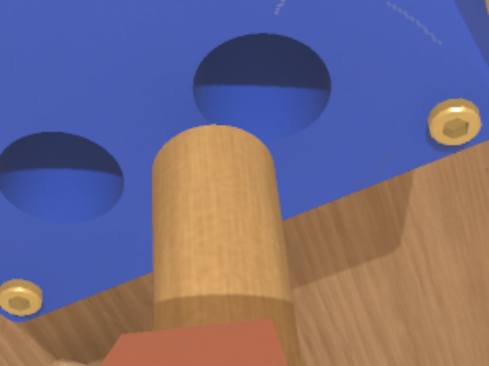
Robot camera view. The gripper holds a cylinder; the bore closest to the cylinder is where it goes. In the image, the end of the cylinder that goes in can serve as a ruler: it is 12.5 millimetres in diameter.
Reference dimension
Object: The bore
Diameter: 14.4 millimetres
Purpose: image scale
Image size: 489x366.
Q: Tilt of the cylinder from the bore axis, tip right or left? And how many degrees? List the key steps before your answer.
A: Tip at (213, 174)
20 mm back along its center line: (224, 316)
If it were straight, that would be at (209, 329)
The difference has a component of 14.6 px right
At about 11.19 px/mm, that's 14.6 / 11.19 = 1.3 mm
Its back end leans asin(1.3 / 20) = 4° that way, so its tip points left
So: 4° left
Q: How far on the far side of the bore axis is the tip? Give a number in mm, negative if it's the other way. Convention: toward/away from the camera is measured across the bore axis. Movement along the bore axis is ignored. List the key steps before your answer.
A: Tip at (213, 174), bore at (261, 89)
Gap along the axis ≈ 8.6 mm
Pushed straight in, it lands at (214, 118)
Its miss has a component of 28.8 px to the far side
Scale that way ≈ 7.31 px/mm
Offset = 28.8 / 7.31 = 3.9 mm
So: +3.9
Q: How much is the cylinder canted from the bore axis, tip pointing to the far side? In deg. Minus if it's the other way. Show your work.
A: Tip at (213, 174)
20 mm back along its center line: (224, 316)
If it were straight, that would be at (209, 329)
The difference has a component of 11.4 px to the near side
At about 6.97 px/mm, that's 11.4 / 6.97 = 1.6 mm
Its back end leans asin(1.6 / 20) = 5° that way, so its tip points to the far side
So: +5
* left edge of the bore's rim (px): (192, 89)
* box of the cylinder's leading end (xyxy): [151, 125, 274, 220]
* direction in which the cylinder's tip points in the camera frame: [-0.07, -0.70, 0.71]
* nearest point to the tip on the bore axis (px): (262, 145)
